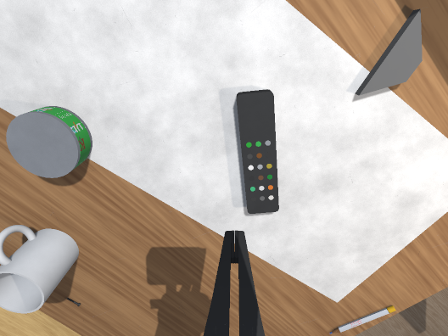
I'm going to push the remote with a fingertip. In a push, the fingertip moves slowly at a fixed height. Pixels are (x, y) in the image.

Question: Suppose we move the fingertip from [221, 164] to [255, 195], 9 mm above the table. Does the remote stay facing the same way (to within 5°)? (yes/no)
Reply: no
